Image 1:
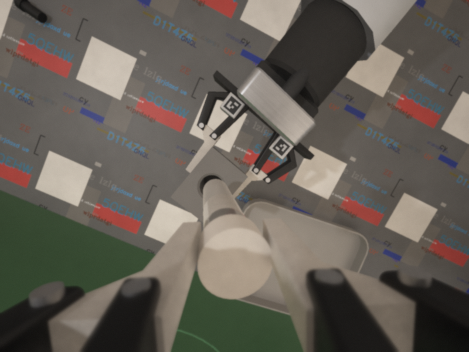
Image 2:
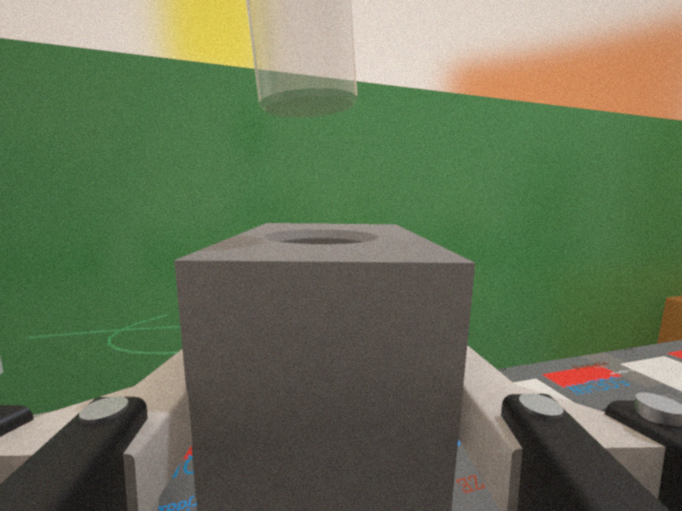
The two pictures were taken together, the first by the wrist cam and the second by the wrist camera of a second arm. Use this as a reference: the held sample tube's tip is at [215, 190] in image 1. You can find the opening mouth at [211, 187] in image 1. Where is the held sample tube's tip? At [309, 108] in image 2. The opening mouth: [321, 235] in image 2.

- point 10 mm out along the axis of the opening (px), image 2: [321, 190]
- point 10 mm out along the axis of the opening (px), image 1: [211, 189]
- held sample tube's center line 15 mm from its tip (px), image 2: [301, 20]
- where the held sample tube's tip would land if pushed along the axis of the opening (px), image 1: [216, 185]
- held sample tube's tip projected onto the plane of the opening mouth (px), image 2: [310, 237]
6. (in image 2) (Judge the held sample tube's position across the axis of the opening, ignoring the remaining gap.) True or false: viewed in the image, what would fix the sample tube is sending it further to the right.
True
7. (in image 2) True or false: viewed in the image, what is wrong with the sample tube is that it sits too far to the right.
False
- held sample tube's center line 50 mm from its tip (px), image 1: [221, 210]
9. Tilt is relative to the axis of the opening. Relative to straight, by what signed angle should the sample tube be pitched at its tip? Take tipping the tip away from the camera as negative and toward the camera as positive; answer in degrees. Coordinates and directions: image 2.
+2°
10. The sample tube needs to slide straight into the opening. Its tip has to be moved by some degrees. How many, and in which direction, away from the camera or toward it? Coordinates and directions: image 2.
2 degrees, toward the camera.
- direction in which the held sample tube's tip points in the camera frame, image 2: [0.08, 0.97, 0.23]
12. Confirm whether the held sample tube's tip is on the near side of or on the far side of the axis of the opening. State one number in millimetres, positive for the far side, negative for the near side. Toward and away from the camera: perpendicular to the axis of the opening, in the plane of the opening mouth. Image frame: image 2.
-3.9
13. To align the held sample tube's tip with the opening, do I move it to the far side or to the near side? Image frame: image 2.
far side
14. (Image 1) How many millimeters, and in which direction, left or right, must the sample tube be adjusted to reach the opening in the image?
4.3 mm, left
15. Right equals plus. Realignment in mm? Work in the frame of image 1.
-4.3 mm
